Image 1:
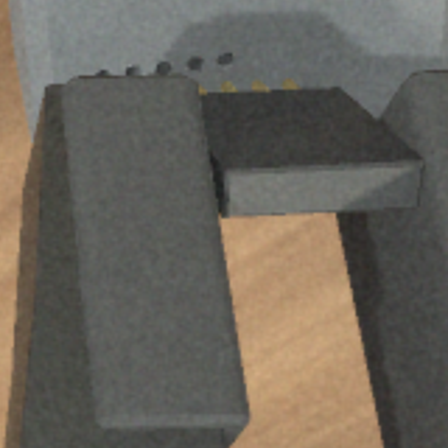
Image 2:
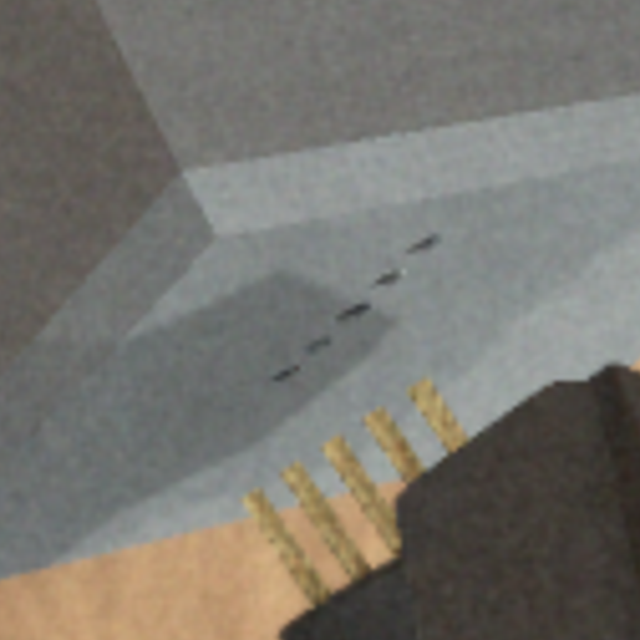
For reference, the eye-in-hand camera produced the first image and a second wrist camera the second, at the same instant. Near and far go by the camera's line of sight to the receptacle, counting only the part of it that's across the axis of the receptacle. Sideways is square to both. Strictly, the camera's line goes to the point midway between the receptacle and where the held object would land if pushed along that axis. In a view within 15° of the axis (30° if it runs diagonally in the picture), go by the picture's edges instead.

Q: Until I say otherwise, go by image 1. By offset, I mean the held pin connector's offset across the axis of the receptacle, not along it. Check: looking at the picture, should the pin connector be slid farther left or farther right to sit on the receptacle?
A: Farther left
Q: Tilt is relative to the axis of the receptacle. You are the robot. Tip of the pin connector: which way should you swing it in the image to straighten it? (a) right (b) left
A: a
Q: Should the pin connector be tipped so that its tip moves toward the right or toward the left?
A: Its tip should move toward the right.
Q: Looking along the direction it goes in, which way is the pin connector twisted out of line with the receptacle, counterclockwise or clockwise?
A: It's twisted 9° clockwise out of line.
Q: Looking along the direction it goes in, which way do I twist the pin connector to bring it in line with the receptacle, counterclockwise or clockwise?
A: Twist it 9° counterclockwise.
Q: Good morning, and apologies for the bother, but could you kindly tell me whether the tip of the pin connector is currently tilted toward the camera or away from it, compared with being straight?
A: Away
